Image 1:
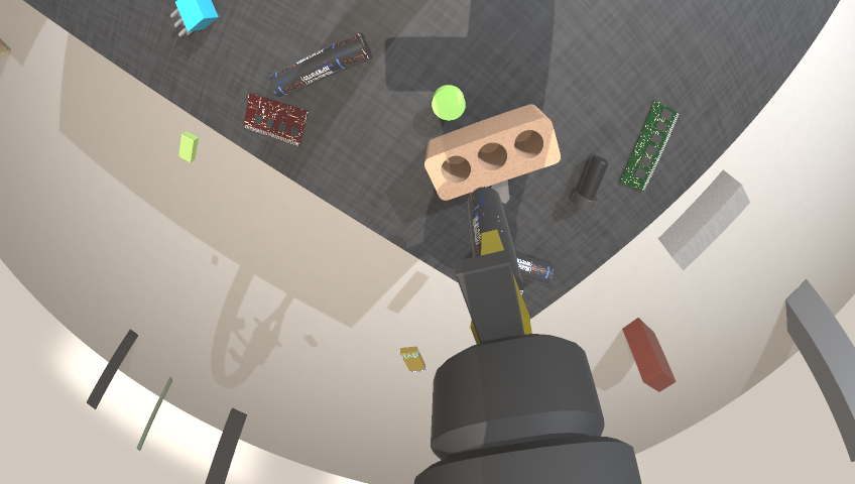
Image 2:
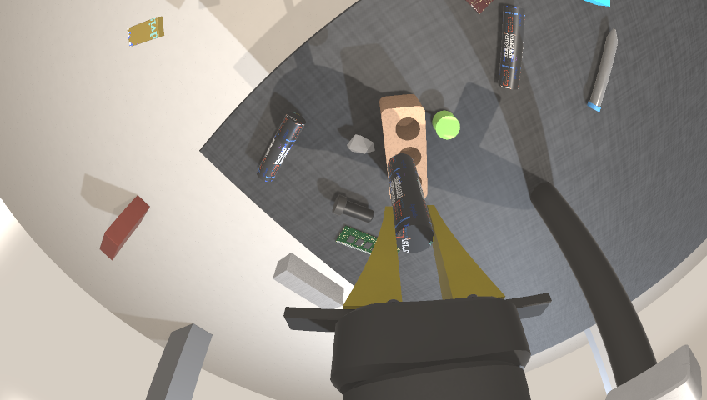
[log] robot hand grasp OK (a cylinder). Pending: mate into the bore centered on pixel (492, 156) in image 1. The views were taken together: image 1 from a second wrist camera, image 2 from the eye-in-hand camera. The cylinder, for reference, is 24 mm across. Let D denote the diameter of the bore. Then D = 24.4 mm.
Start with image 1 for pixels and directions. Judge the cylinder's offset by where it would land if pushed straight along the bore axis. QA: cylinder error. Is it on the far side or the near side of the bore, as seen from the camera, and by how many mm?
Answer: Far side, 14 mm

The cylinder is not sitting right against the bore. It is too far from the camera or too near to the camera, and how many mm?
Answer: Too far from the camera, by 14 mm.

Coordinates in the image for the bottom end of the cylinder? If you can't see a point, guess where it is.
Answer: (484, 201)

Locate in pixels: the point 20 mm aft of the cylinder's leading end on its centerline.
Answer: (487, 216)

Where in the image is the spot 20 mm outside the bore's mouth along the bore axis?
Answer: (495, 166)

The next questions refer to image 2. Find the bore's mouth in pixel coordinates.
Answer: (409, 157)

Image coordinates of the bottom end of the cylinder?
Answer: (401, 165)

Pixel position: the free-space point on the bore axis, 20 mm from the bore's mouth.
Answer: (412, 167)

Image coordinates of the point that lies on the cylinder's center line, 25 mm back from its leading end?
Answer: (404, 181)

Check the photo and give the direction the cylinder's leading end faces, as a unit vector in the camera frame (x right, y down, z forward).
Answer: [0.05, -0.59, 0.80]

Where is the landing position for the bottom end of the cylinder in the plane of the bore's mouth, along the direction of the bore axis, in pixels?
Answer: (396, 144)

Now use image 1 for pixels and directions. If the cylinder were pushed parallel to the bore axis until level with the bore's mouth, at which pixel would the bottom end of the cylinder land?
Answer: (478, 175)
